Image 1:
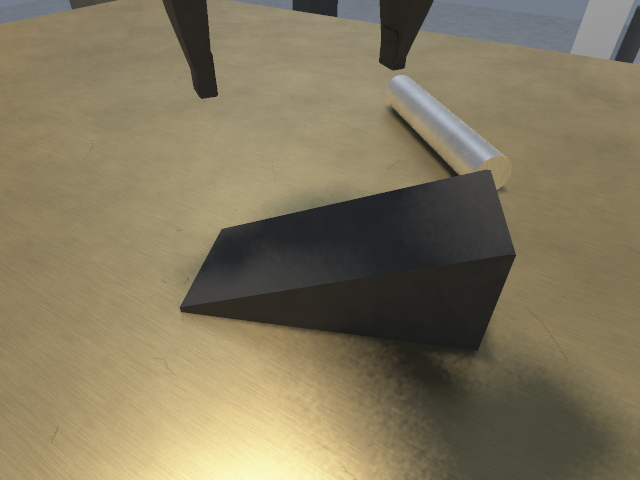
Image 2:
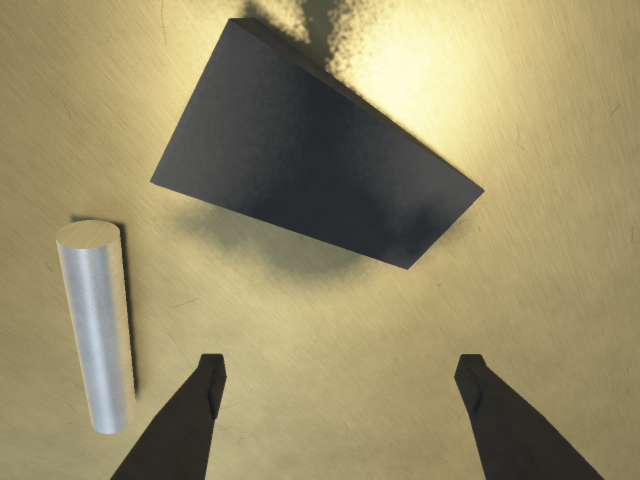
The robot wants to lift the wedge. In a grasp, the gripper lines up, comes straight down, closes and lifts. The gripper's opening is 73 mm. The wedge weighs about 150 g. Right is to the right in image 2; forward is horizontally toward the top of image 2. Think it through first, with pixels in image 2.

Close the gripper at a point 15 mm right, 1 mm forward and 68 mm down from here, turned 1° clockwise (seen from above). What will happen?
Open fingertips: [287, 245] and [441, 249]
Their height above the table: 10 mm
Way in: clear.
The fingers overlap it by 8 mm from their tips.
They meet a corner or a slope.
That's too steep for friction to hold.
Answer: It slips out of the fingers as they lift.
